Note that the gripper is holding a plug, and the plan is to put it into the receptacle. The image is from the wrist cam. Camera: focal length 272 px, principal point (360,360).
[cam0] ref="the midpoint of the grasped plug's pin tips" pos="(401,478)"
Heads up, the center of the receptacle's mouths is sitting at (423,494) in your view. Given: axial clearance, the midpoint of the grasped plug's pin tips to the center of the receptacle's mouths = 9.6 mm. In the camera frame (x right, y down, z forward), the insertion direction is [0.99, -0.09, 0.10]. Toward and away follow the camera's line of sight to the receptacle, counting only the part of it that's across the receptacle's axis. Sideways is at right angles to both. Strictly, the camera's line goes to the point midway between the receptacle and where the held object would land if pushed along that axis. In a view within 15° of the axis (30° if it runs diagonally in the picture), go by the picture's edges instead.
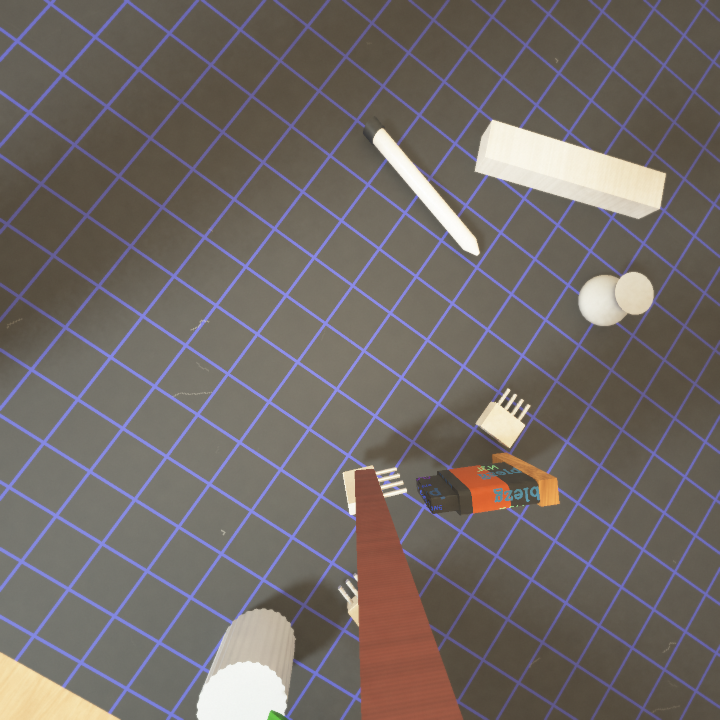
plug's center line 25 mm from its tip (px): (351,491)
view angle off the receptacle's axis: 76°
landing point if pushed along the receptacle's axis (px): (420,476)
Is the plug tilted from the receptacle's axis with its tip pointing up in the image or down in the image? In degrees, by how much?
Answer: up, 5°
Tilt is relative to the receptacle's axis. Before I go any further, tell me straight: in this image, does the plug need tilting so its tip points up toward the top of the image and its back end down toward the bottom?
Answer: No
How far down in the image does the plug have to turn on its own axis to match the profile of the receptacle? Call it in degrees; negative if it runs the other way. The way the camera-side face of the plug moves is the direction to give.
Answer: -17
